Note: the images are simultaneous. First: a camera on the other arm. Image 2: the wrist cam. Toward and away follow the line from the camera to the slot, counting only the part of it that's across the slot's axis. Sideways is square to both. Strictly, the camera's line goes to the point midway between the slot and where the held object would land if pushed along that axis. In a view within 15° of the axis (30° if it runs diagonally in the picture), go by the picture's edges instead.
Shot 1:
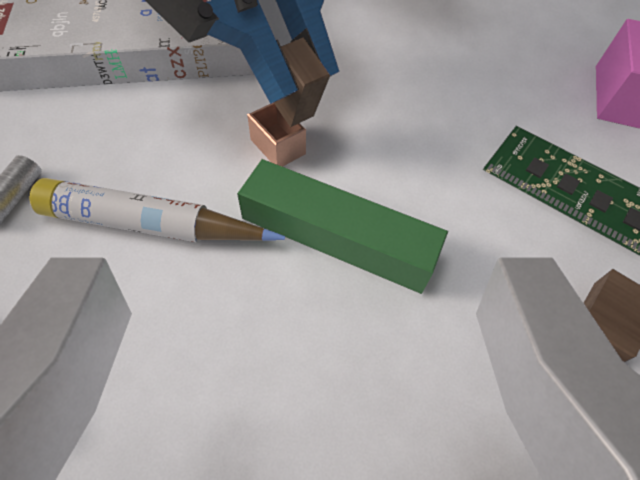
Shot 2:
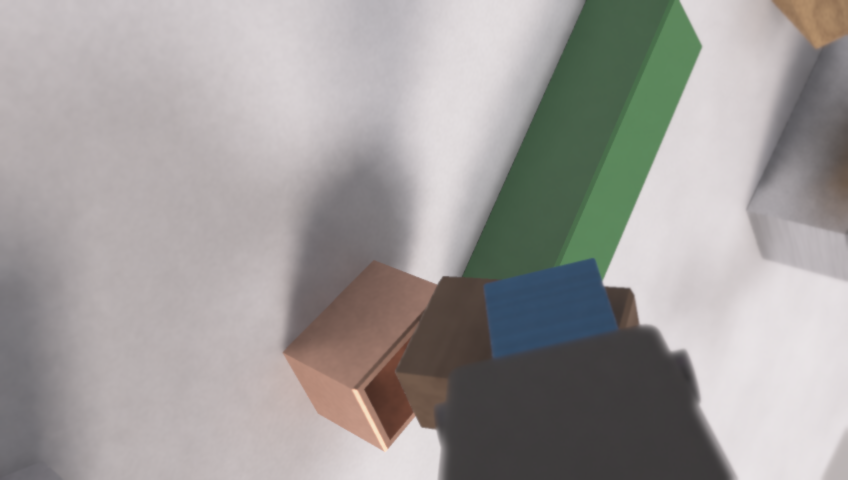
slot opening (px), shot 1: [276, 121]
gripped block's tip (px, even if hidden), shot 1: [290, 105]
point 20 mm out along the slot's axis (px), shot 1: [274, 80]
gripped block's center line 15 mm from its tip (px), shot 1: [297, 82]
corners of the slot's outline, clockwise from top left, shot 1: [251, 114], [276, 102], [301, 128], [276, 140]
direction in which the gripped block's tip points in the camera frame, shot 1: [-0.23, 0.29, 0.93]
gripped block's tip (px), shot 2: [428, 349]
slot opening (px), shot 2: [416, 370]
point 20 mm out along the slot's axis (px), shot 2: [528, 423]
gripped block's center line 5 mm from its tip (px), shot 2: [461, 353]
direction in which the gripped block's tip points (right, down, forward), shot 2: [-0.90, -0.04, 0.44]
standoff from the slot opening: 5 mm
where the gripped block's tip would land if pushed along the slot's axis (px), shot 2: [403, 338]
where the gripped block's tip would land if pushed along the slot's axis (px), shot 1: [290, 114]
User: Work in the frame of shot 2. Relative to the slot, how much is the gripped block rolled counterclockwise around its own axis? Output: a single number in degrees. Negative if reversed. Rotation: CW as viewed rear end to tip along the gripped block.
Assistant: -1
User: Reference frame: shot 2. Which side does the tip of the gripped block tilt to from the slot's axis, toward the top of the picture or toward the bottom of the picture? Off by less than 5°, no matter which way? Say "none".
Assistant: down
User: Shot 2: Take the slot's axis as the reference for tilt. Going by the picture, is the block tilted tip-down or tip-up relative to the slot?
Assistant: tip-down
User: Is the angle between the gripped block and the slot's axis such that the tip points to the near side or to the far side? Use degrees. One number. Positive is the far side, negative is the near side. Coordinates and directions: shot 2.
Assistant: -8
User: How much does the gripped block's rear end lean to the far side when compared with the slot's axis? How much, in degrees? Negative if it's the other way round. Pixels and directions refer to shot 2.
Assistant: +8
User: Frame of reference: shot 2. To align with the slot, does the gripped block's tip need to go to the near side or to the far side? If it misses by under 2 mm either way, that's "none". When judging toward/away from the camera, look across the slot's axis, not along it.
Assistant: far side
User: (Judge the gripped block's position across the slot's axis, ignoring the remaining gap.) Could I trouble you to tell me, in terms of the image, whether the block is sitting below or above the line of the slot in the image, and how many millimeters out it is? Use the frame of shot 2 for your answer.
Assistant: Above, 3 mm
